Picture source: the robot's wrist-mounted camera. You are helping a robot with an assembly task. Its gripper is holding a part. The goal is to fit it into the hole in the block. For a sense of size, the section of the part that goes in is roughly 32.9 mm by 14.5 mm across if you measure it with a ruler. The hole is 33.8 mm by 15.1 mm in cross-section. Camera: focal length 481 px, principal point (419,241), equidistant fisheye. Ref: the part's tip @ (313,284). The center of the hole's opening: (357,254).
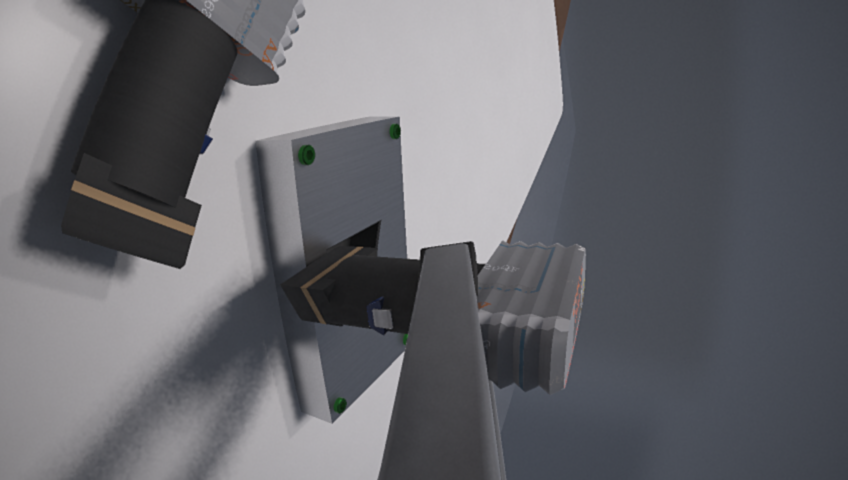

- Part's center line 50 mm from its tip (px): (464,300)
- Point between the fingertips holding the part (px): (456,286)
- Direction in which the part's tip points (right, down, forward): [-0.92, -0.05, 0.39]
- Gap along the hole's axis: 1.7 mm
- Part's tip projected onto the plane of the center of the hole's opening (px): (309,283)

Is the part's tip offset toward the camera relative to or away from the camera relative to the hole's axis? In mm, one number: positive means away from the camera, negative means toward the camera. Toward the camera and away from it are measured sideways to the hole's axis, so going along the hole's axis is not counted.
-24.7

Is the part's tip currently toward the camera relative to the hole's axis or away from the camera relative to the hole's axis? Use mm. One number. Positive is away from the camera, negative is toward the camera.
-24.7

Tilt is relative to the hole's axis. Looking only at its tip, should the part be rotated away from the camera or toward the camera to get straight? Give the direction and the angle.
Away from the camera, 3°

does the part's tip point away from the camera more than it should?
no

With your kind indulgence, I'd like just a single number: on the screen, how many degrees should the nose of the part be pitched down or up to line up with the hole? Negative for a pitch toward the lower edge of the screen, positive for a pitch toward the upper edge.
+4°

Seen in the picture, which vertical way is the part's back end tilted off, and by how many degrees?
Up, 4°

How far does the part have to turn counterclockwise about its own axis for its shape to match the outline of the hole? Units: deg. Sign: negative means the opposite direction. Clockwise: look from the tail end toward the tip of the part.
0
